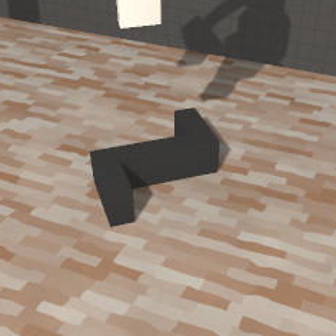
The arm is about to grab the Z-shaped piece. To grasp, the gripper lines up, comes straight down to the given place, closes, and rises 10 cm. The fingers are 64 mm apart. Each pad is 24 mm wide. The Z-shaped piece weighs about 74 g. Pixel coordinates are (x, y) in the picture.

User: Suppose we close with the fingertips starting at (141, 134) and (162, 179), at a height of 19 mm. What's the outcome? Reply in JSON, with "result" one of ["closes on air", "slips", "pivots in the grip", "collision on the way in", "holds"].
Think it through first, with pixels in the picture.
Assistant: Way in: clear.
The fingers overlap it by 8 mm from their tips.
Width at the pads: 17 mm
Once gripped, the pads press on it head-on.
Weight: about 74 g
Center of mass: (156, 162), 3 mm horizontally from the middle of where it's gripped
The pads can hold that.
Answer: {"result": "holds"}
